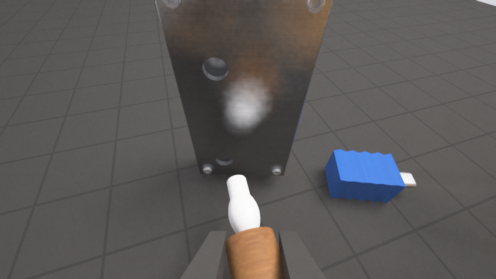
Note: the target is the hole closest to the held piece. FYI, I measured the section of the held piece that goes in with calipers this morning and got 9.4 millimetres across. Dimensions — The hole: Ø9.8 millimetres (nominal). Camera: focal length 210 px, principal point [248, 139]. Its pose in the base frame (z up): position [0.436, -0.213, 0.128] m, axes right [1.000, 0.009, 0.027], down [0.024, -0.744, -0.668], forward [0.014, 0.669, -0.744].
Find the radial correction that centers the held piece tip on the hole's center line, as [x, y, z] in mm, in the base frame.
[-8.3, 0.0, -12.0]

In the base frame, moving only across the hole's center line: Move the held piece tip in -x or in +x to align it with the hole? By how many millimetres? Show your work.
Move right ≈ -7.3 mm, along [1.00, 0.00, -0.08]
Move away from the camera ≈ 12.7 mm, along [-0.08, 0.00, -1.00]
x: -7.3 × 1.0 + 12.7 × -0.08 = -8.3 mm
Final answer: 8.3 mm -x

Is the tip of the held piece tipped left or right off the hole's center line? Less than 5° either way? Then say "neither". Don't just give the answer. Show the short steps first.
Tip at [236, 180]
30 mm back along its center line: [250, 244]
If it were straight, that would be at [232, 246]
The difference has a component of 18.0 px right
At about 2.51 px/mm, that's 18.0 / 2.51 = 7.2 mm
Its back end leans asin(7.2 / 30) = 14° that way, so its tip points left
Final answer: left

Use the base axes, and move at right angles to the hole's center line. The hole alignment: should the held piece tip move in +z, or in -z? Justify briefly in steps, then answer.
Move right ≈ -7.3 mm, along [1.00, 0.00, -0.08]
Move away from the camera ≈ 12.7 mm, along [-0.08, 0.00, -1.00]
z: -7.3 × -0.08 + 12.7 × -1.0 = -12.1 mm
Final answer: -z

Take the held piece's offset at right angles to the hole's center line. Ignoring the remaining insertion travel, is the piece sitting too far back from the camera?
No.

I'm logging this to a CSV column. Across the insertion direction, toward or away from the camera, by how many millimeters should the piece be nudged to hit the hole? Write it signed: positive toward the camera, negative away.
-12.7

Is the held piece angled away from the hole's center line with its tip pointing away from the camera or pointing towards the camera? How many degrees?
2° away

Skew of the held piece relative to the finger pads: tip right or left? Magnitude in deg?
14° left

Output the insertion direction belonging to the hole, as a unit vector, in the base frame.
[0.00, 1.00, 0.00]
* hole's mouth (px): [224, 160]
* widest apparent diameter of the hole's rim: 16 px
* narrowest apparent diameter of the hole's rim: 10 px
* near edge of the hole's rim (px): [224, 155]
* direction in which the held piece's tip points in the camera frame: [-0.23, -0.72, 0.65]

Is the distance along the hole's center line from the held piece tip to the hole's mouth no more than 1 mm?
no
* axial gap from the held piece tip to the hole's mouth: 20.4 mm
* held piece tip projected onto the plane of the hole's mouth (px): [237, 148]
